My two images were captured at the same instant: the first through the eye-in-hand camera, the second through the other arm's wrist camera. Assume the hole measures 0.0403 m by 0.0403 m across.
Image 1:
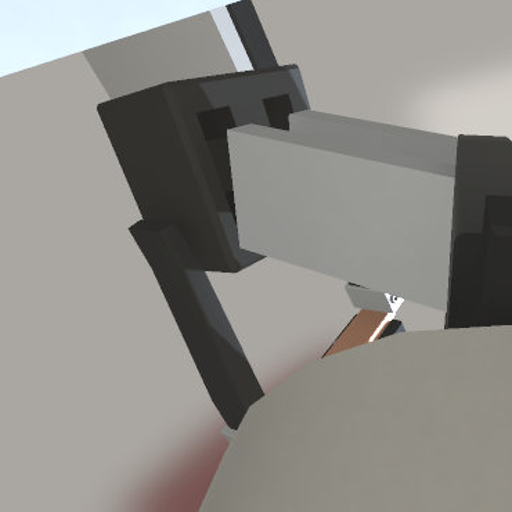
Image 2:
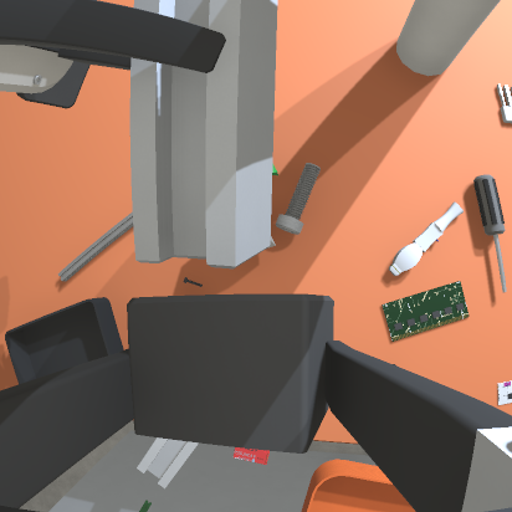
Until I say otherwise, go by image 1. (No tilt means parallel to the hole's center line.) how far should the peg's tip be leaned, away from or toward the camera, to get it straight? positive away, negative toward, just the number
+10°
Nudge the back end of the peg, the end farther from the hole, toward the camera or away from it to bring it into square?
Toward the camera
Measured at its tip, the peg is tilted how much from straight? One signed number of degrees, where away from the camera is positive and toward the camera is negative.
-10°
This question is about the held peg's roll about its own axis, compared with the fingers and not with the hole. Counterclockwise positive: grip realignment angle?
+5°
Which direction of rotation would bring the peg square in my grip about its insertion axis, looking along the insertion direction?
Counterclockwise
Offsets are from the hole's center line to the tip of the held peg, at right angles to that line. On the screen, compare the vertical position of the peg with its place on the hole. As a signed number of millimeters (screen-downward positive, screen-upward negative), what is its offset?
+6 mm
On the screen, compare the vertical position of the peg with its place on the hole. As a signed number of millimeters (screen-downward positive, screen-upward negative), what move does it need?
-6 mm
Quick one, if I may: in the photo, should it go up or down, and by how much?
Up, 6 mm
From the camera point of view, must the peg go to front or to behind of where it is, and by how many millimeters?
To behind, 11 mm
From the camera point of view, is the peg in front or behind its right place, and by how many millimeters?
In front, 11 mm
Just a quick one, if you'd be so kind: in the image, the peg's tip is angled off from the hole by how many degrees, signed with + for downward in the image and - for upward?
-16°
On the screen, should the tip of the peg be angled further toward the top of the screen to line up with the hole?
No
